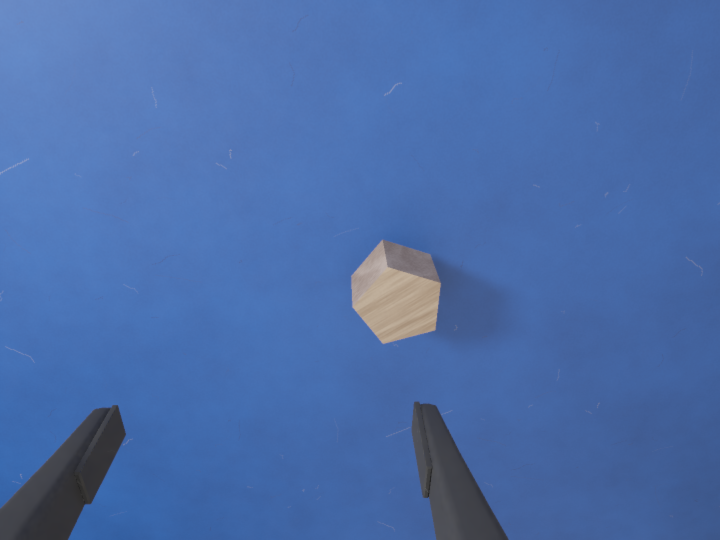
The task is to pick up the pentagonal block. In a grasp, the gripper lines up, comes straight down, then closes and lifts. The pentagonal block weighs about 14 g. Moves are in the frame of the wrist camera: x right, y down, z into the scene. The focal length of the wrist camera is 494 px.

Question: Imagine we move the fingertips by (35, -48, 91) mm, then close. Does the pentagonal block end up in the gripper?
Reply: No.

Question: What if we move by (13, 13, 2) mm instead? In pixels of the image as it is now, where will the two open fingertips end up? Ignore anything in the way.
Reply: (180, 471) and (464, 467)

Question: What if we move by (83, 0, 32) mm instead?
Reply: (452, 386) and (673, 384)
